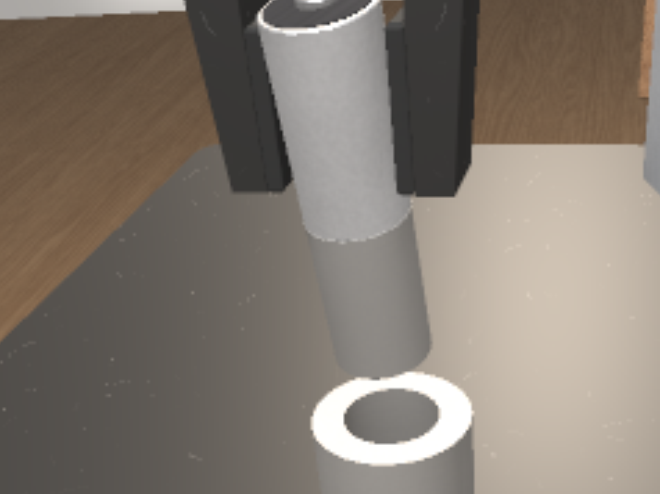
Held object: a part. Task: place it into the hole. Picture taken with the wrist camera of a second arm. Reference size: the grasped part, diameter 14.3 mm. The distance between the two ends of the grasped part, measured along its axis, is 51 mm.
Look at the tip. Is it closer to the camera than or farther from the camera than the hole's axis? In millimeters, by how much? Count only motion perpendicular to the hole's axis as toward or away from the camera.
1 mm closer
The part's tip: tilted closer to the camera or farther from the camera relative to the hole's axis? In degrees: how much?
7° farther
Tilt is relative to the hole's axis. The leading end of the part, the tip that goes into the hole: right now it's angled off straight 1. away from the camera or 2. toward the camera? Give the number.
1
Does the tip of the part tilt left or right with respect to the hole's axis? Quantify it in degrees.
5° right
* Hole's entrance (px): (391, 415)
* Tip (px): (383, 349)
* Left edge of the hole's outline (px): (343, 419)
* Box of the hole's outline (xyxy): [343, 388, 439, 444]
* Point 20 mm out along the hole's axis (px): (381, 300)
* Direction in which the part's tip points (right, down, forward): [0.18, 0.71, 0.69]
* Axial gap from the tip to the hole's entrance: 13 mm
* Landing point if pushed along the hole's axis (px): (389, 419)
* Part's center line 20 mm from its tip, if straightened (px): (372, 222)
